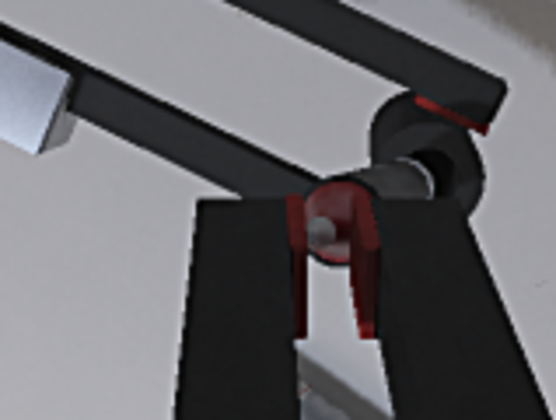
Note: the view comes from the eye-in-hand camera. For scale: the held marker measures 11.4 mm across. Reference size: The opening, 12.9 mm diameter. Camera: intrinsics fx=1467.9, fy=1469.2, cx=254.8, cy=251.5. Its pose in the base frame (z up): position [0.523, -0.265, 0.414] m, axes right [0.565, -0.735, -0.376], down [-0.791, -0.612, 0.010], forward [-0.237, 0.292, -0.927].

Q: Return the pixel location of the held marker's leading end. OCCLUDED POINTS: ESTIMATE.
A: [404, 187]

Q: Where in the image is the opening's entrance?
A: [428, 179]

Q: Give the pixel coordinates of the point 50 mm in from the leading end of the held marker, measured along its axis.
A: [384, 198]

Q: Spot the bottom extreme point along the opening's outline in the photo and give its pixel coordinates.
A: [427, 209]

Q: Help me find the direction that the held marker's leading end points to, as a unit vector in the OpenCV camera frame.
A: [0.17, -0.08, 0.98]

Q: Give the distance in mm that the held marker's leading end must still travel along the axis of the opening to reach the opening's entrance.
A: Hard to tell from nearly end-on: probably 0 to 27 mm. A side view would help.

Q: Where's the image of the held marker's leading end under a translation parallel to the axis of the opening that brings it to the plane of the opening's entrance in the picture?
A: [402, 176]

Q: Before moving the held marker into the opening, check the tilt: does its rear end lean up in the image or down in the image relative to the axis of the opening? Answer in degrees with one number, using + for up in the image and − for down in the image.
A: +9.5

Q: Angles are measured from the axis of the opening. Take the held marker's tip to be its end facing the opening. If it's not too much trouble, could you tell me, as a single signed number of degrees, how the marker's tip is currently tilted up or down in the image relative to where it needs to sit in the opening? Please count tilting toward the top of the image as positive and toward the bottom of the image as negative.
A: -9.5°

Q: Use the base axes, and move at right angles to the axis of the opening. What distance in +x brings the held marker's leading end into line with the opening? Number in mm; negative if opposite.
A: +2.6

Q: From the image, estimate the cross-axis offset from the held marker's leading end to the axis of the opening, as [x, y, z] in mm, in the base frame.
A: [2.6, -4.3, -1.8]

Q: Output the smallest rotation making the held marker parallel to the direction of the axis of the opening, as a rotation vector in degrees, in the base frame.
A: [10, -4, -2]

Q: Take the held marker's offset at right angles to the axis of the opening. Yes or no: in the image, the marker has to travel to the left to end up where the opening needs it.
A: No

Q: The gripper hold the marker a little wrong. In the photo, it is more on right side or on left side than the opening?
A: Left side
